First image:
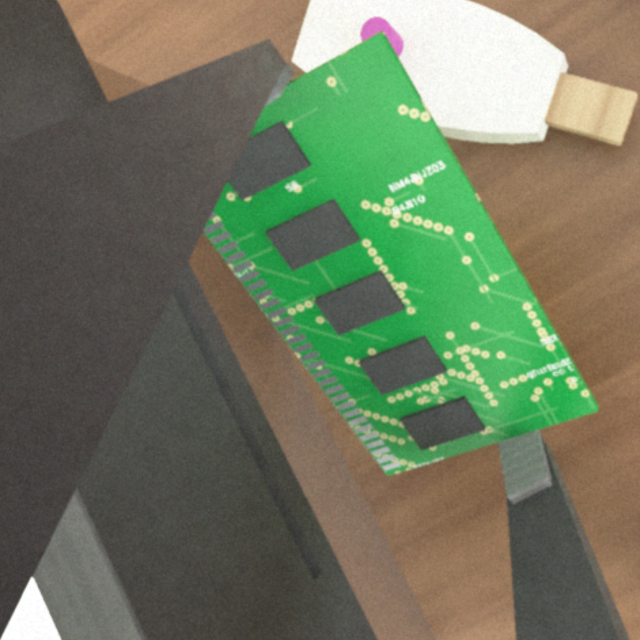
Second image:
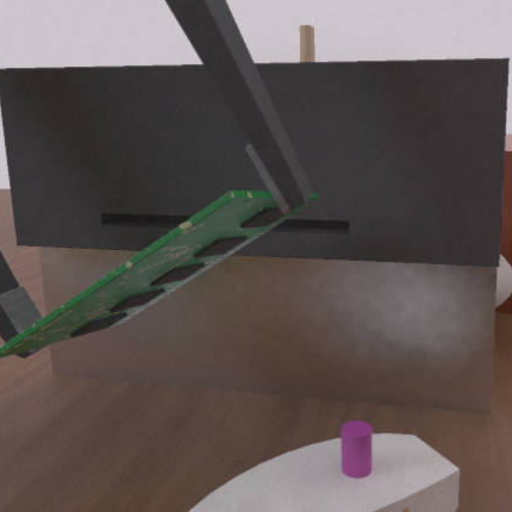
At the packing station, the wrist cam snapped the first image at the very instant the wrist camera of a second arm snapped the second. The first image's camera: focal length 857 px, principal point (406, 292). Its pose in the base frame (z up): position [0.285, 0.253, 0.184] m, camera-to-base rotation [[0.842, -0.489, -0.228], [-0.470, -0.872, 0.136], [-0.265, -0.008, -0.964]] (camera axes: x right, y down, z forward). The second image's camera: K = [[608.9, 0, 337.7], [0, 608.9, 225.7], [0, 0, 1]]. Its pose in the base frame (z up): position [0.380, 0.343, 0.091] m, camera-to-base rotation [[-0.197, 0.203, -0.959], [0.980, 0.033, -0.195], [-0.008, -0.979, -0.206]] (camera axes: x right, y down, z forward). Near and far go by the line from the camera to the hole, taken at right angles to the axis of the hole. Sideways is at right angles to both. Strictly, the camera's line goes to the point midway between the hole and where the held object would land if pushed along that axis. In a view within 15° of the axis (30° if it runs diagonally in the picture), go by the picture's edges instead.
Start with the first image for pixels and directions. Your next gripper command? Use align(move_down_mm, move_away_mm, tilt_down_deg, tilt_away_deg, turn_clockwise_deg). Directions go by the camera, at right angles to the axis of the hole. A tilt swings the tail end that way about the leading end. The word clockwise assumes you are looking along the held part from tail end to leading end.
align(-0.4, -9.1, -7, 11, 32)
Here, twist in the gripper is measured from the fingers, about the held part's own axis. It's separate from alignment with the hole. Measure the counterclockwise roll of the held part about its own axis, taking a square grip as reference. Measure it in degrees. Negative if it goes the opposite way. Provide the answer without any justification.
3
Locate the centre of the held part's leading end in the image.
(281, 332)
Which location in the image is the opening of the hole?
(215, 368)
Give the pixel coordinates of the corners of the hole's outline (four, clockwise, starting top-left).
(112, 173), (126, 176), (322, 572), (314, 580)
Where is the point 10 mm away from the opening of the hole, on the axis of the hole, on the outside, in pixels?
(264, 339)
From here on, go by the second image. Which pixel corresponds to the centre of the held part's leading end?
(212, 263)
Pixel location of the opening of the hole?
(219, 223)
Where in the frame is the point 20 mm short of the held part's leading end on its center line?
(167, 271)
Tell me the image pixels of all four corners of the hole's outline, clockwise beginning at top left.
(100, 213), (348, 220), (348, 234), (101, 225)
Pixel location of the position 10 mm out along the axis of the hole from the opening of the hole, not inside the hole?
(205, 230)
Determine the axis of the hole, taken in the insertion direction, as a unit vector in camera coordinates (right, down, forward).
[0.20, -0.20, 0.96]
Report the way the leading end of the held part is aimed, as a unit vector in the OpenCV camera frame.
[0.34, -0.04, 0.94]
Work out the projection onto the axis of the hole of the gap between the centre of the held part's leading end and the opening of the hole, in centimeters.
0.95
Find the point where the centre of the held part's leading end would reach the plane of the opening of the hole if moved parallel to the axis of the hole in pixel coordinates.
(225, 254)
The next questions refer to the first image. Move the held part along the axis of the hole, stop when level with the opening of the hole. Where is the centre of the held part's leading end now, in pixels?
(237, 358)
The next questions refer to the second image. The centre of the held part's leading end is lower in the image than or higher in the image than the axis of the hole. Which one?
Lower
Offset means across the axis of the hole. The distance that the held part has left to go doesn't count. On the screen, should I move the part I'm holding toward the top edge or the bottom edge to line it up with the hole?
top
